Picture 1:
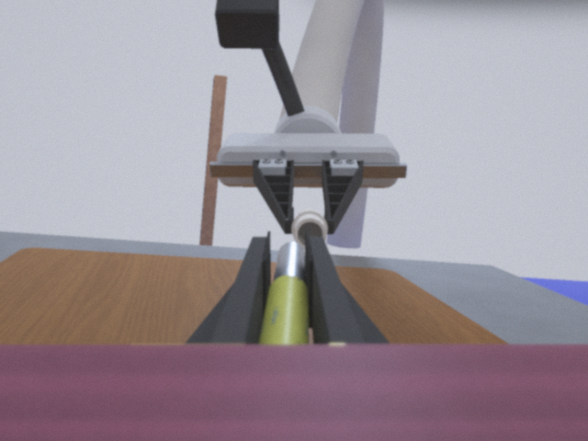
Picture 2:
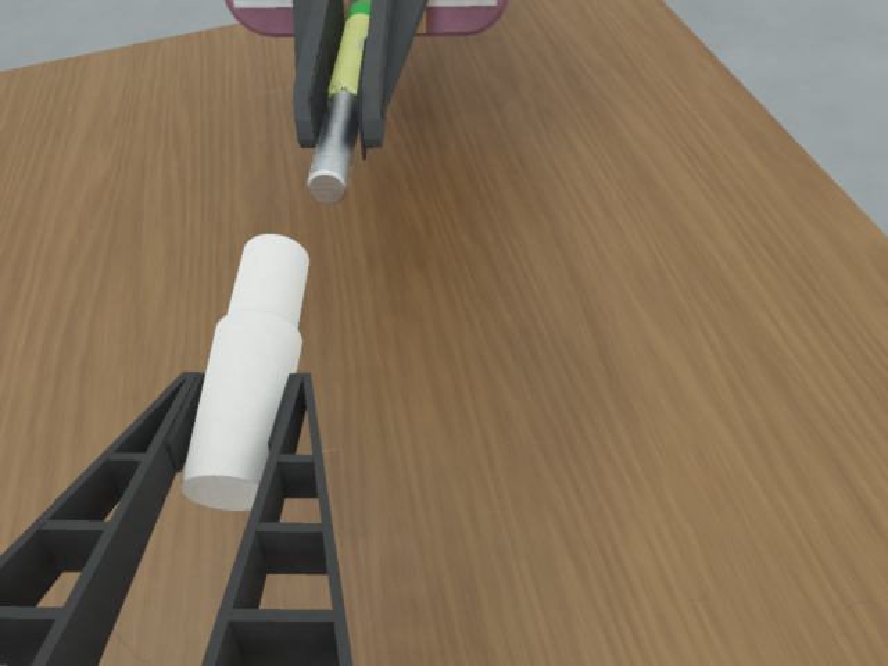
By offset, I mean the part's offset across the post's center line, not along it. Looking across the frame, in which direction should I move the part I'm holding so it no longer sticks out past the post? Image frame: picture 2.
To the right.
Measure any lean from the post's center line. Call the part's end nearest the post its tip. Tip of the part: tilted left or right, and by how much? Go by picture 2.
Left by 2°
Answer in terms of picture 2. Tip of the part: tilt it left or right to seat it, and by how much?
Right by 2°
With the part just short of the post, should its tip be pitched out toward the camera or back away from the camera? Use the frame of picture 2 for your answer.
Back away from the camera
